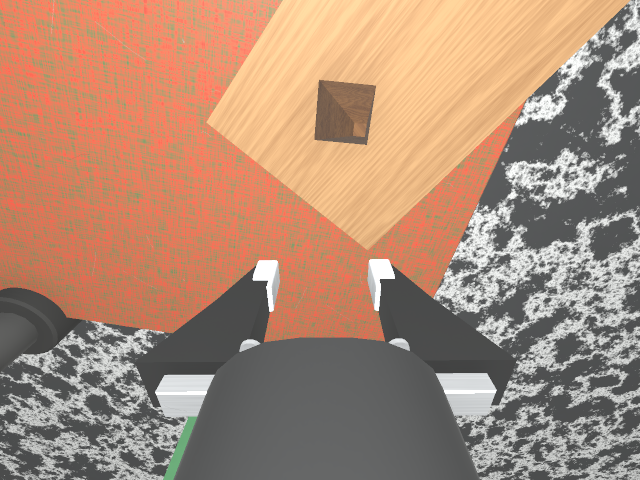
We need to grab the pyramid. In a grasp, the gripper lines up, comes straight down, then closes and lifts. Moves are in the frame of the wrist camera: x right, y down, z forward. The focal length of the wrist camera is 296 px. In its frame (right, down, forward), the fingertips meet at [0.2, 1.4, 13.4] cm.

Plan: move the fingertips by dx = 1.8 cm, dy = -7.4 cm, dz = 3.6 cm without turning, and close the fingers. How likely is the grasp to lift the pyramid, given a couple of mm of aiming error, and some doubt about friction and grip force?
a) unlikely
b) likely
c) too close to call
b

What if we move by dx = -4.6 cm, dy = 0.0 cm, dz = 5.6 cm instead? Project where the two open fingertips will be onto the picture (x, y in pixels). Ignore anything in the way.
[219, 262] and [281, 261]

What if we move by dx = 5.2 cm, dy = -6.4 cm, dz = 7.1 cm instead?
[368, 167] and [426, 166]

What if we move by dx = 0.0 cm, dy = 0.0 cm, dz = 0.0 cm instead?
[279, 271] and [367, 270]

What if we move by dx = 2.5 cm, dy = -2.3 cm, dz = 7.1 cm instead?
[329, 228] and [387, 227]
